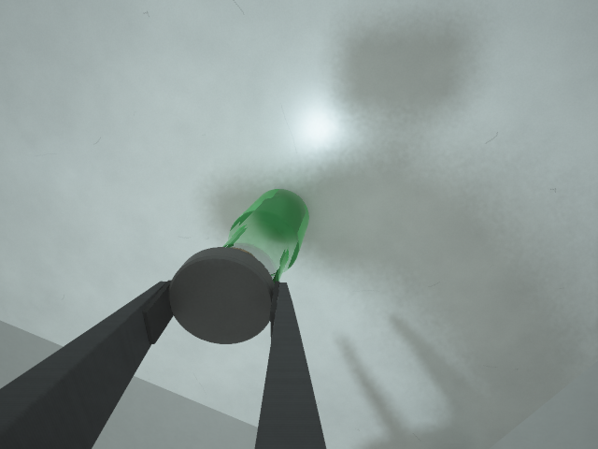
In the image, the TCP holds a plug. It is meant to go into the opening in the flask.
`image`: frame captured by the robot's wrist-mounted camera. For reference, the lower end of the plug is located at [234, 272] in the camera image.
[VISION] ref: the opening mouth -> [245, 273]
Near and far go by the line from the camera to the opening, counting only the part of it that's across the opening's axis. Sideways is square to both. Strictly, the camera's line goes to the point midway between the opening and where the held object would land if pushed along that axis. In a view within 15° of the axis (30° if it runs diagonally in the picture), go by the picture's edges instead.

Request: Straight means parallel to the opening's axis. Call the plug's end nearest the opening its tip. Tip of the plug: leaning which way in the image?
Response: Left

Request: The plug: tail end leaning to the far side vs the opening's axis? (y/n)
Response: no

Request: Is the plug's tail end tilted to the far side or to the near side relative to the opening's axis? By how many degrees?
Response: near side, 6.6°
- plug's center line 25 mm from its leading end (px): [221, 301]
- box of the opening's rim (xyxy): [215, 245, 275, 299]
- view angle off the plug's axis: 31.8°
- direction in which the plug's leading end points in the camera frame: [0.00, -0.35, 0.94]
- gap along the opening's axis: 2 mm
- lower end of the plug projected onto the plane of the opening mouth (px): [236, 270]
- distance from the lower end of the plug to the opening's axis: 5 mm
